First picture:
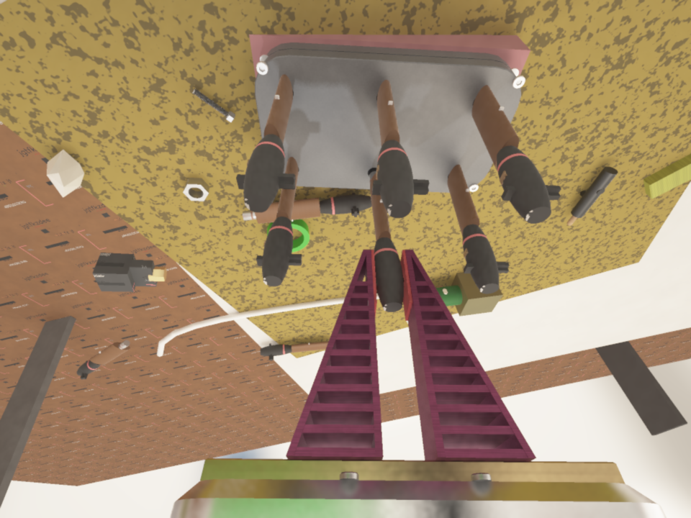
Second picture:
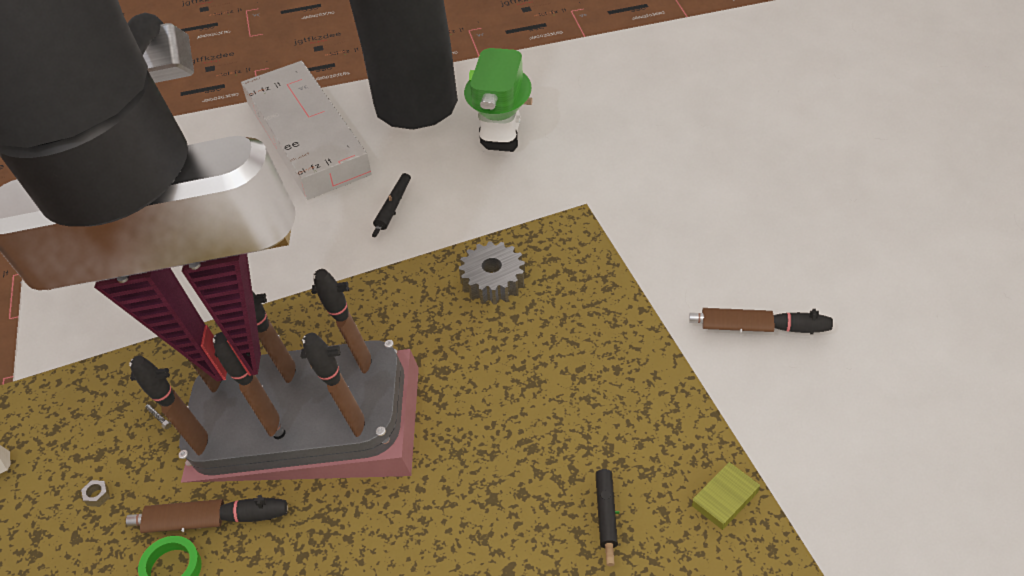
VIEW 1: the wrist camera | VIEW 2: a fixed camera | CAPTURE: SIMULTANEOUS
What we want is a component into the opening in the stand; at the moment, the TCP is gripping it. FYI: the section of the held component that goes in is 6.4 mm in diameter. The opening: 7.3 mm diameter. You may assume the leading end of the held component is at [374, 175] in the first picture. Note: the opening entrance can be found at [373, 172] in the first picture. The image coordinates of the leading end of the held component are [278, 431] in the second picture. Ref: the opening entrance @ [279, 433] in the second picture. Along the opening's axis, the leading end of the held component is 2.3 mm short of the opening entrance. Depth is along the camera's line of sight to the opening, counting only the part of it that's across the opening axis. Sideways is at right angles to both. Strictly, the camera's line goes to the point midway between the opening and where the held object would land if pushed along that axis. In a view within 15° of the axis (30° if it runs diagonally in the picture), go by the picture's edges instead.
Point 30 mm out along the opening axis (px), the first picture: [376, 208]
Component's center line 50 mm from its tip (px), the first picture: [383, 240]
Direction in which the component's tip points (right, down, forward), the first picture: [-0.03, -0.78, 0.63]
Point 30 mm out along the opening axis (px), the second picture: [258, 404]
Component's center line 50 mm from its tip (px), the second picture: [246, 380]
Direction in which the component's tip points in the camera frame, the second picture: [0.16, 0.64, 0.75]
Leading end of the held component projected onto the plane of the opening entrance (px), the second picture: [279, 434]
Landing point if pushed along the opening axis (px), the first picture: [374, 173]
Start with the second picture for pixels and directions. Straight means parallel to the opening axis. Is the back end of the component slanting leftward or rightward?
It slants rightward.
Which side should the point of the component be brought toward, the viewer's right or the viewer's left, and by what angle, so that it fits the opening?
The viewer's right, 1.7°
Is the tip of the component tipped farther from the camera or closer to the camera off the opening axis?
Farther
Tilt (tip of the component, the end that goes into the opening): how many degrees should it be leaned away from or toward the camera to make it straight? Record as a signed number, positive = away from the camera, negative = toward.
-1.6°
